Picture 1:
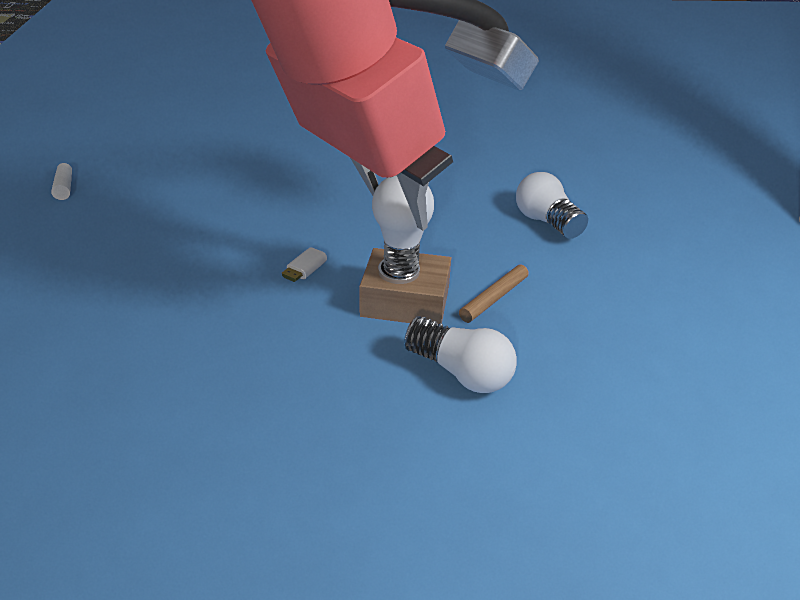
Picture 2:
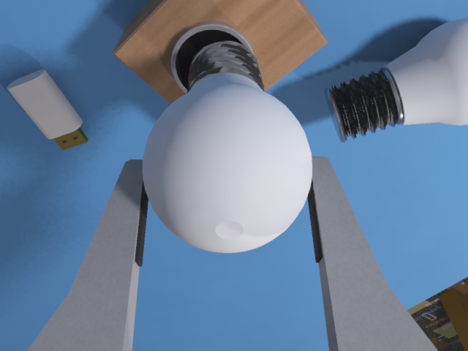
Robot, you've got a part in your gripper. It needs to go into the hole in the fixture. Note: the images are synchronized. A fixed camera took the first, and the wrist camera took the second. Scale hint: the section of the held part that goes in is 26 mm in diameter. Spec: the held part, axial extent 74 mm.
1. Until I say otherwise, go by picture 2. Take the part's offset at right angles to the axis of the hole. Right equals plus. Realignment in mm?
-4.3 mm
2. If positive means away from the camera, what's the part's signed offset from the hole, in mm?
+1.5 mm
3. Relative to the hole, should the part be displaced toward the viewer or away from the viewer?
Toward the viewer
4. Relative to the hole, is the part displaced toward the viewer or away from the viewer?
Away from the viewer
